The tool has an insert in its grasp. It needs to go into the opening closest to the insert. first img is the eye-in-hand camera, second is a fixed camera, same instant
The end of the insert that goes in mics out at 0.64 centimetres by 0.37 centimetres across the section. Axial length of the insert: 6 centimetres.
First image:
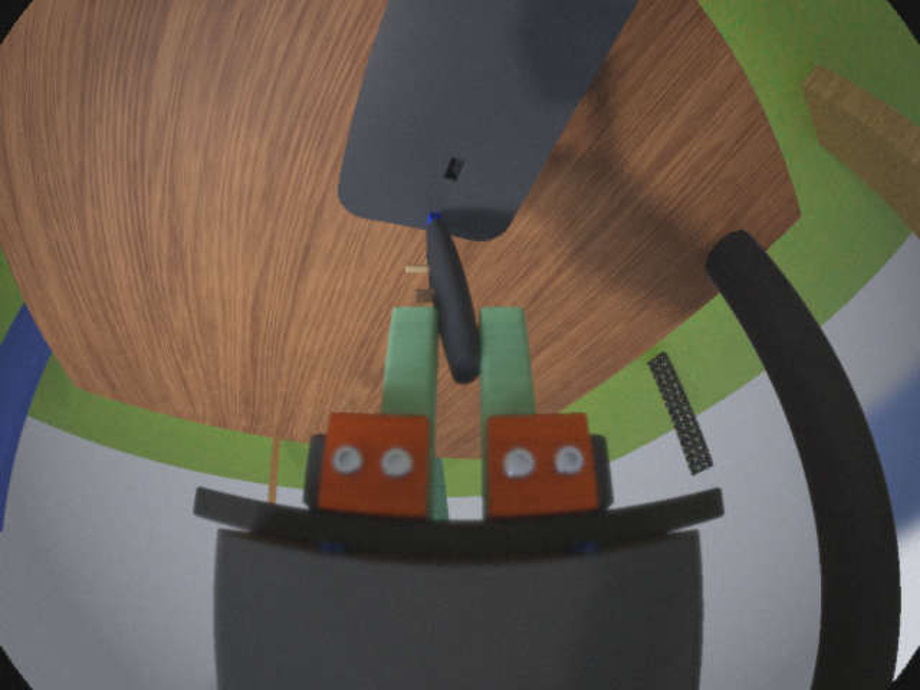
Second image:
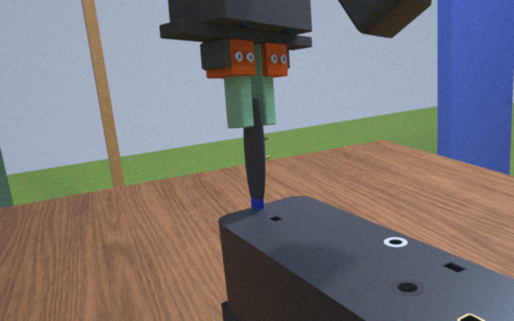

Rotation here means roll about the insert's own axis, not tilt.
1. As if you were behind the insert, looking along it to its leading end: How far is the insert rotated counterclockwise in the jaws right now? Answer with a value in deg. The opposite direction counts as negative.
-8.7
